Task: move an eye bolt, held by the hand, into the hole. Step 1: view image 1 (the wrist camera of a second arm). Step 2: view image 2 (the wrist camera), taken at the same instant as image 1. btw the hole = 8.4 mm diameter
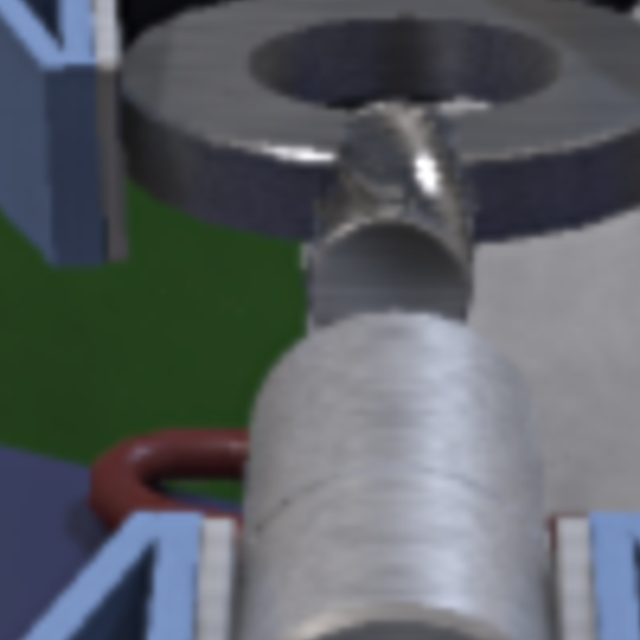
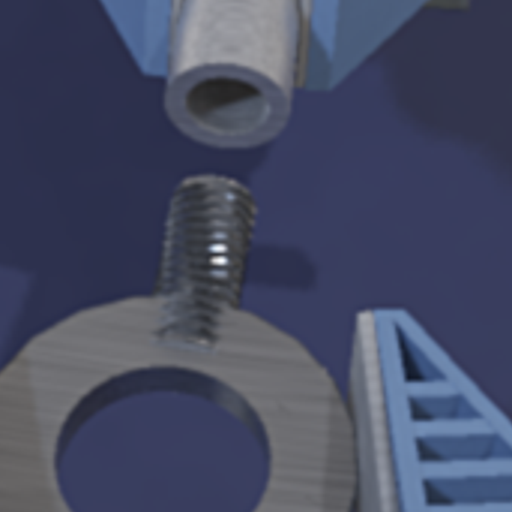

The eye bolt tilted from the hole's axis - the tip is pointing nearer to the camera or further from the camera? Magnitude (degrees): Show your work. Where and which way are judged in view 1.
Tip at (388, 292)
30 mm back along its center line: (406, 93)
If it were straight, that would be at (389, 52)
The difference has a component of 40.6 px further from the camera
At about 16.53 px/mm, that's 40.6 / 16.53 = 2.5 mm
Its back end leans asin(2.5 / 30) = 5° that way, so its tip points nearer to the camera
So: 5 degrees nearer
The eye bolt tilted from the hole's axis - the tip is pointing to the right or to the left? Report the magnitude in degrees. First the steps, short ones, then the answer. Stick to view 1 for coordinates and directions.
Tip at (388, 292)
30 mm back along its center line: (406, 93)
If it were straight, that would be at (389, 52)
The difference has a component of 17.0 px to the right
At about 18.15 px/mm, that's 17.0 / 18.15 = 0.9 mm
Its back end leans asin(0.9 / 30) = 2° that way, so its tip points to the left
So: 2 degrees left
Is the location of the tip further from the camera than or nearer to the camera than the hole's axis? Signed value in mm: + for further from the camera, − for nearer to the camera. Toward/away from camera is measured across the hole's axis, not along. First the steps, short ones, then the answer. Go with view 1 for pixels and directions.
View 1: tip at (388, 292), hole at (395, 437)
View 2: tip at (215, 199), hole at (226, 106)
Let g be the gap along the axis, d the offset away from view 1's camera, and s the offset to the right in view 1
s ≈ -0.3 mm
In view 1 it looks 6.9 mm out along the axis: 0.49 g - 0.87 d = 6.9
In view 2 it looks 8.7 mm out along the axis: 0.74 g + 0.67 d + 0.05 s = 8.7
Solving: g = 12.6 mm, d = -0.9 mm
So: -0.9
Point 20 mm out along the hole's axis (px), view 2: (201, 266)
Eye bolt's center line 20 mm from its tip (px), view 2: (179, 387)
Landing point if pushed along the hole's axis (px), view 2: (230, 101)
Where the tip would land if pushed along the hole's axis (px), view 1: (387, 421)
